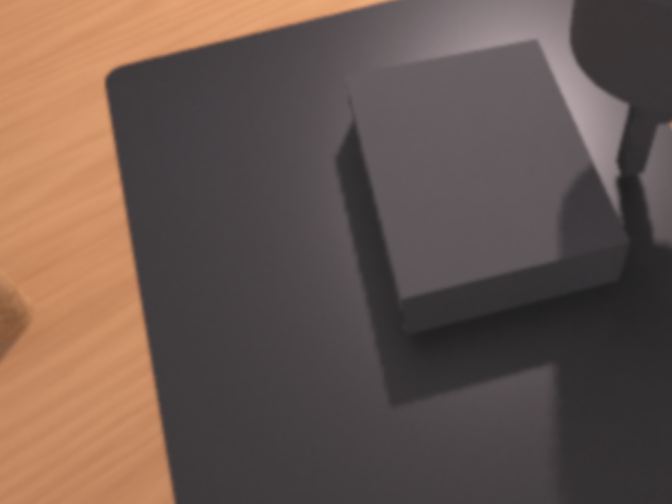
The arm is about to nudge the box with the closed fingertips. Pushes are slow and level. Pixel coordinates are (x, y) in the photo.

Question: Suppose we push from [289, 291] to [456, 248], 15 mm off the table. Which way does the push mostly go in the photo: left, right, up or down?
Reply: right

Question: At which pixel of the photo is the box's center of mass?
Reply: [477, 174]

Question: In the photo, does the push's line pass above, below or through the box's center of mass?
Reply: Below it

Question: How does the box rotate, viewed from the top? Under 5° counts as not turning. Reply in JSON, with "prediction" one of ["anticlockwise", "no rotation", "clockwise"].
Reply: {"prediction": "anticlockwise"}
